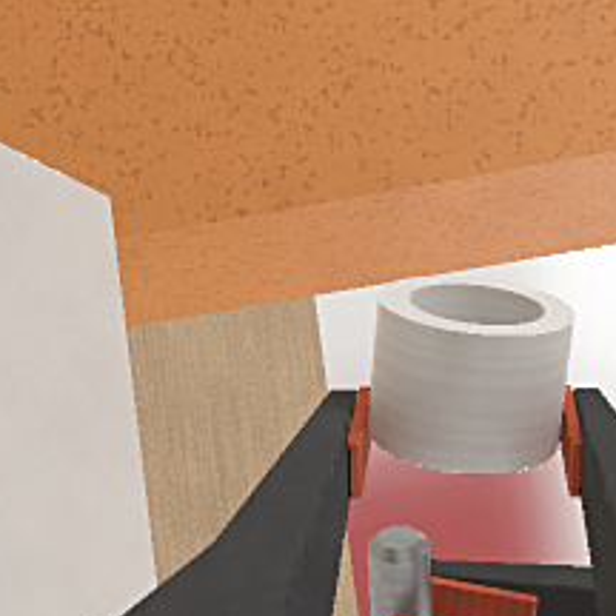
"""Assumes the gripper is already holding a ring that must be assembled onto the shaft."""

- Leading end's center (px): [462, 436]
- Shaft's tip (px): [398, 537]
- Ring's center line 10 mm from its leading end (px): [469, 369]
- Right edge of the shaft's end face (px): [419, 536]
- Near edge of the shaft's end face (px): [398, 548]
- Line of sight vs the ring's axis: 67.8°
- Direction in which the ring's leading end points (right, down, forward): [-0.11, 0.94, 0.33]
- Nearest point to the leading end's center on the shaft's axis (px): [395, 433]
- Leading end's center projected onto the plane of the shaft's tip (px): [463, 540]
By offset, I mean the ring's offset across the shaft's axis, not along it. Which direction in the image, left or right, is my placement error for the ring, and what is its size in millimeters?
Right, 9.5 mm
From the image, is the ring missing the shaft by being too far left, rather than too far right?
No
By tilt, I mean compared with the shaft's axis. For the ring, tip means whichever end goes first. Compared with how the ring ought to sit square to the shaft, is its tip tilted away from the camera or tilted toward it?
Toward it
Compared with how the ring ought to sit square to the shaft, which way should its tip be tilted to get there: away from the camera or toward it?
Away from the camera
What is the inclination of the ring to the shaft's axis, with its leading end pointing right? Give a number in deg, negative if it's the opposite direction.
-6.3
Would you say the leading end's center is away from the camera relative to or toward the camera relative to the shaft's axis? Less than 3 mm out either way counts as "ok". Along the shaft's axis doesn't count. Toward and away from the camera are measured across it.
ok
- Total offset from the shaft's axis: 9.6 mm
